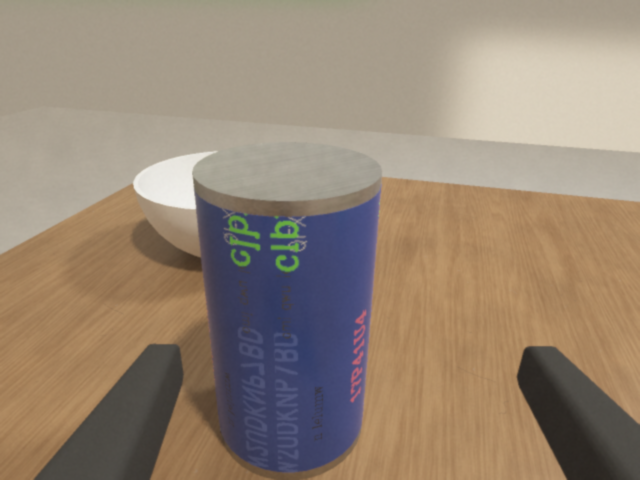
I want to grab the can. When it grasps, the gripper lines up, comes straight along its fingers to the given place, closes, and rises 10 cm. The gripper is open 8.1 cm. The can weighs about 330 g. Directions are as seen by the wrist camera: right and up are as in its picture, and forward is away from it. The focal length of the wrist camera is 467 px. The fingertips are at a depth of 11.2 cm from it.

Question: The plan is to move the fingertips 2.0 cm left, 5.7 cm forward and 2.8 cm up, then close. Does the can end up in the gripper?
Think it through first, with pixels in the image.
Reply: Open fingertips: (173, 241) and (398, 243)
Their height above the table: 9.6 cm
Way in: clear.
The fingers overlap it by 2.5 cm from their tips.
Width at the pads: 6.3 cm
Once gripped, the pads press on it about 15° from head-on.
Weight: about 330 g
Center of mass: (290, 309)
The pads can hold that.
Answer: Yes

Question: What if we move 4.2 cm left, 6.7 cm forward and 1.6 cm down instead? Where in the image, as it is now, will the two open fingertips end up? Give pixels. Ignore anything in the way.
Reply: (123, 356) and (336, 358)
